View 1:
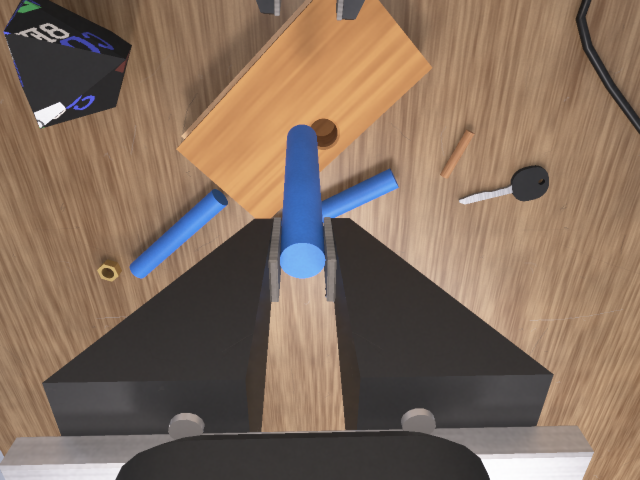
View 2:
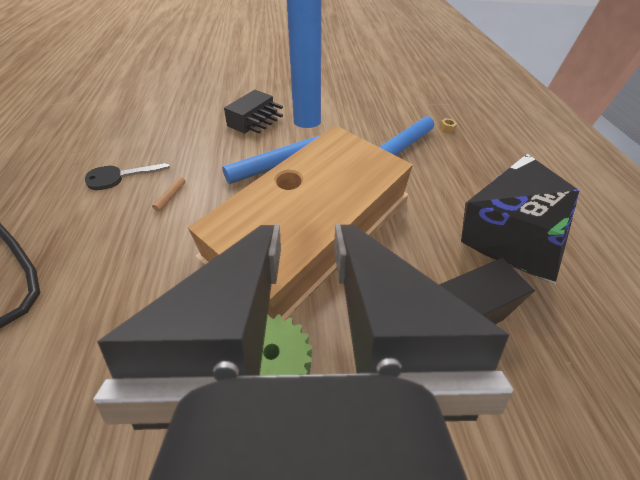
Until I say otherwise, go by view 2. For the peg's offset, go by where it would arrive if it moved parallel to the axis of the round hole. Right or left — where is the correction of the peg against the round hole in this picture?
Left
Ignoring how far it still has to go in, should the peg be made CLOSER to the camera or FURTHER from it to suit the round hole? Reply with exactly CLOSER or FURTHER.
FURTHER
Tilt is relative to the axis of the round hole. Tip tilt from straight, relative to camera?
9° toward the camera.
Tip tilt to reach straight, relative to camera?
9° away from the camera.
